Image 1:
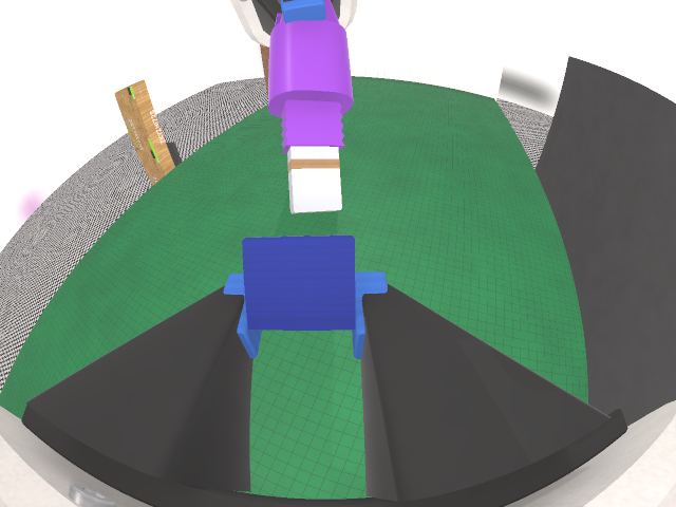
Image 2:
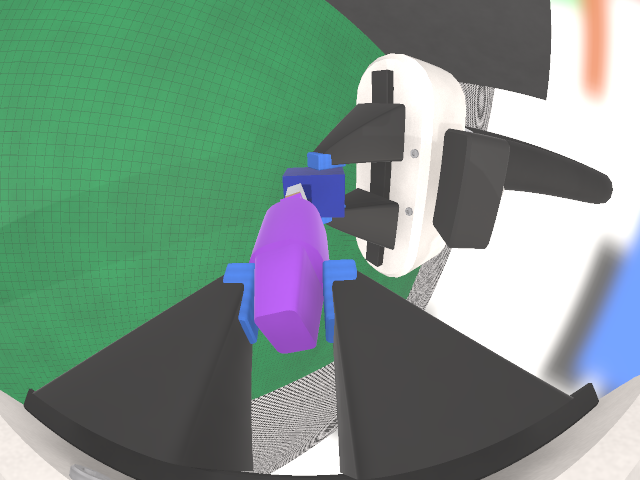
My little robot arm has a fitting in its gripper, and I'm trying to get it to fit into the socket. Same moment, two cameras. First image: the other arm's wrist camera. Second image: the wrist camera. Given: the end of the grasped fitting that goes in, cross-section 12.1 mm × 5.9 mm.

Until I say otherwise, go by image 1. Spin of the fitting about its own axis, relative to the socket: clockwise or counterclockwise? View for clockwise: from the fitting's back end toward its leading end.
counterclockwise
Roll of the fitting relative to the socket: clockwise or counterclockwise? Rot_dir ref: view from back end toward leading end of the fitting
counterclockwise
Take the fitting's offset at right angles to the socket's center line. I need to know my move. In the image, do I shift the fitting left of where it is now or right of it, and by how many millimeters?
Left of it, 2.5 mm
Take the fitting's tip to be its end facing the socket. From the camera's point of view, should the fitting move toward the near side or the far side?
Toward the near side.
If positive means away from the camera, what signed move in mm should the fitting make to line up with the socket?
-1.5 mm
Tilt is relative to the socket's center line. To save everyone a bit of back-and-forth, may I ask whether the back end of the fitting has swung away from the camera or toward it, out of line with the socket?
Toward
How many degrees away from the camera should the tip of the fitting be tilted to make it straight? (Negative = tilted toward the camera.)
-3°
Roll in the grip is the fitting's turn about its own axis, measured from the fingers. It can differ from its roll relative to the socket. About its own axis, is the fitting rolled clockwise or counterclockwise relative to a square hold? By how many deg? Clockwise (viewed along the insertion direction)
counterclockwise, 17°
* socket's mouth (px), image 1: (306, 235)
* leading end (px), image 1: (315, 211)
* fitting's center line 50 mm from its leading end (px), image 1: (308, 45)
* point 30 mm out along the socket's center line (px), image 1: (305, 121)
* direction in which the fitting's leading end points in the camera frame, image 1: [0.06, 0.99, 0.12]
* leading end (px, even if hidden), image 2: (299, 197)
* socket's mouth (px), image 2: (304, 197)
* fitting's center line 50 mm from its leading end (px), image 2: (291, 270)
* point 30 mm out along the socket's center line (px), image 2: (298, 226)
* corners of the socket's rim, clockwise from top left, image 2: (296, 185), (310, 184), (311, 210), (298, 210)
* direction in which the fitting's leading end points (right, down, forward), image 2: [-0.03, -0.52, 0.85]
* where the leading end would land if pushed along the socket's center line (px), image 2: (300, 193)
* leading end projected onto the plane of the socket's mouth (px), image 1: (316, 235)
